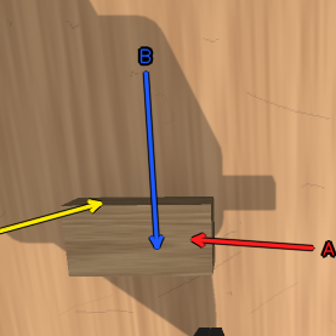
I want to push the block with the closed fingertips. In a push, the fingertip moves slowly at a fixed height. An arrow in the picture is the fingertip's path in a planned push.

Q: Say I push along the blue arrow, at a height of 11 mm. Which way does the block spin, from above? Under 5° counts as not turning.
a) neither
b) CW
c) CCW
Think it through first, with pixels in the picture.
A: The push goes from (145, 73) to (157, 247).
In the picture, it goes mostly down.
The center of mass is at (143, 235).
The push's line passes right of the center of mass.
Pushing down, right of the center of mass, turns it clockwise.
Answer: b
